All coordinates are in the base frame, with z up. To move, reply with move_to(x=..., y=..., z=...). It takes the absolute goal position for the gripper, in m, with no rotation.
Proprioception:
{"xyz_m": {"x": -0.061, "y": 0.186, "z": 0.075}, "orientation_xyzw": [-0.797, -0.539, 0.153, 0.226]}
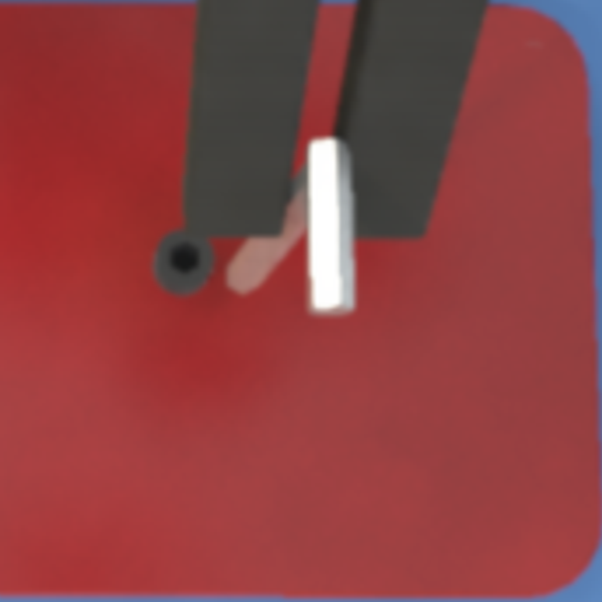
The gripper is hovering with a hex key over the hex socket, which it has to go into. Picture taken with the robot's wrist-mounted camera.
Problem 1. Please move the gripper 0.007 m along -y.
move_to(x=-0.061, y=0.179, z=0.075)
